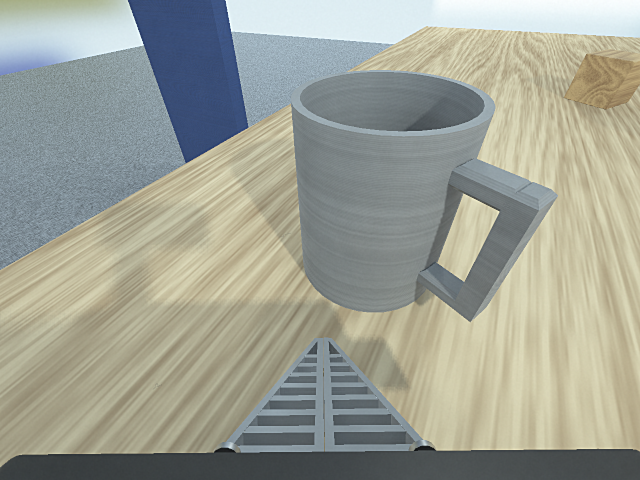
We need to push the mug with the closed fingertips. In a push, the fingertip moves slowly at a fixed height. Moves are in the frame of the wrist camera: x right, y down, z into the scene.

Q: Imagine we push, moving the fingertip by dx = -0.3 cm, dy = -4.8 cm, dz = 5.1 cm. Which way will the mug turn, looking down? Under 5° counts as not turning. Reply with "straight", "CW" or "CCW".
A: CW

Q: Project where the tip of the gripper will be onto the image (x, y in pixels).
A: (316, 234)

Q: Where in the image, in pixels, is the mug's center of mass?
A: (382, 210)
